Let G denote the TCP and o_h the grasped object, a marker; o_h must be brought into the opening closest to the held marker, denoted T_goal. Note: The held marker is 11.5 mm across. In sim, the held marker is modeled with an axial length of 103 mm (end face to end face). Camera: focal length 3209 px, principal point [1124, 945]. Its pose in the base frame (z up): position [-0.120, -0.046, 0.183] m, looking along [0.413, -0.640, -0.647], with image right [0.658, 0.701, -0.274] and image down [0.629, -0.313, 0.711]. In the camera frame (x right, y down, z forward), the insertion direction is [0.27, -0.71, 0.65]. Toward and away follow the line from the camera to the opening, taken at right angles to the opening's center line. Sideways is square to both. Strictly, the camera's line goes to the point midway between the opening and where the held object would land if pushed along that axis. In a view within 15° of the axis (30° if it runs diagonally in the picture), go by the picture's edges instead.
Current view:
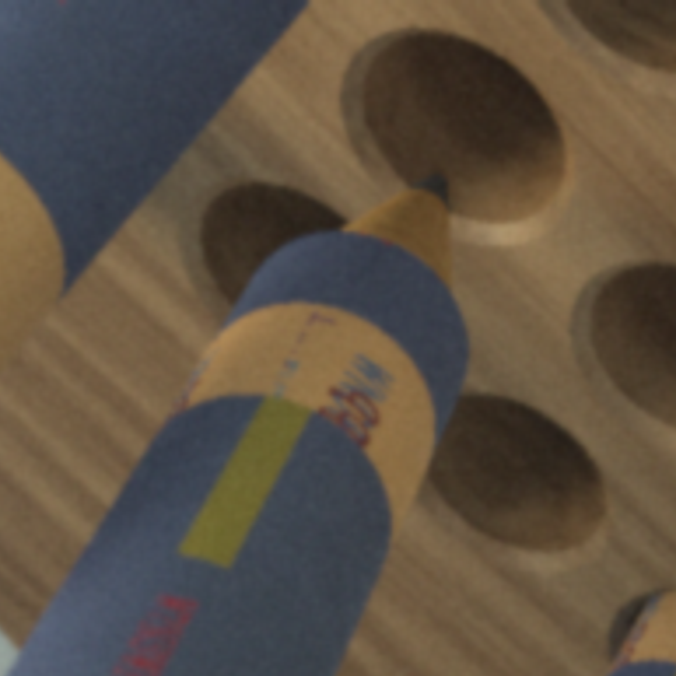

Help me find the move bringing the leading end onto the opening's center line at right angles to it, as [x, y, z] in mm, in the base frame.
[-0.7, 0.6, 0.0]
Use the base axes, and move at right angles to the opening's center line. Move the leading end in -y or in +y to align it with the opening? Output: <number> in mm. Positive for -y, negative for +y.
-0.6
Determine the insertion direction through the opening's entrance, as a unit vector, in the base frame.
[0.00, 0.00, -1.00]
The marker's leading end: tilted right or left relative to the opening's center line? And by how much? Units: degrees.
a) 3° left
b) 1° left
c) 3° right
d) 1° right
a
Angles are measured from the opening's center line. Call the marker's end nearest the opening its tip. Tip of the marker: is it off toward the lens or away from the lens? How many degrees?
Away from the lens, 21°
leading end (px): [437, 183]
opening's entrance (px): [457, 139]
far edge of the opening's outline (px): [410, 202]
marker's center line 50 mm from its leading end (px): [232, 573]
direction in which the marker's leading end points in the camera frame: [0.00, -0.54, 0.84]
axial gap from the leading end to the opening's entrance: 3.1 mm
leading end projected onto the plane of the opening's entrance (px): [460, 152]
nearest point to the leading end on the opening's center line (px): [434, 169]
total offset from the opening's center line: 0.9 mm
